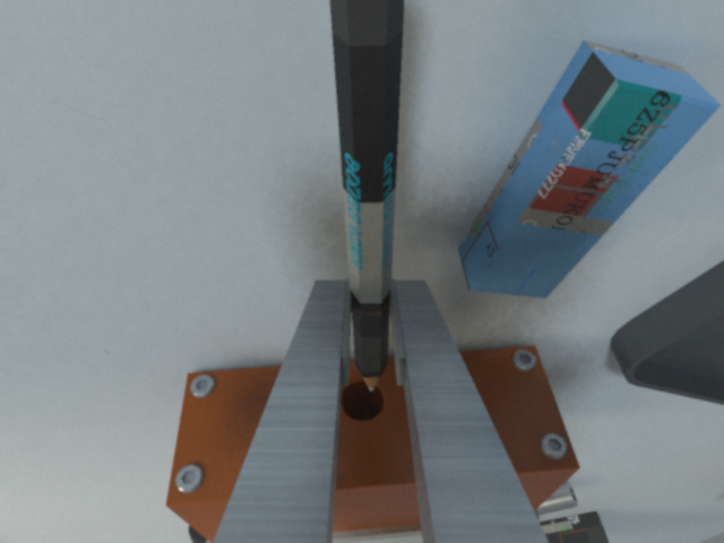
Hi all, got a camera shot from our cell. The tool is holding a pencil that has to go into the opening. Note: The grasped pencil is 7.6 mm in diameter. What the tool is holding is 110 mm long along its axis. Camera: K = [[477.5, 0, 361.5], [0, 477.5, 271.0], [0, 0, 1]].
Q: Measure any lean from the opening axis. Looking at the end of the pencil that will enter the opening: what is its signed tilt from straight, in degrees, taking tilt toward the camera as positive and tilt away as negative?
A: -2°
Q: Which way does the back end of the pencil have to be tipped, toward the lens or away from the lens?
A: Away from the lens
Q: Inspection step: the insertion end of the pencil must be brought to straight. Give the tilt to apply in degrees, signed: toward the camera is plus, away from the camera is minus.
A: 2°
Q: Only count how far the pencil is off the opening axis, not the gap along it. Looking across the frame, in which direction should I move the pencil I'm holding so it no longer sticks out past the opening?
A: To the left.
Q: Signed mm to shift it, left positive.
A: 2.4 mm
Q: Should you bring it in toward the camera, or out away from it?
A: Out away from it
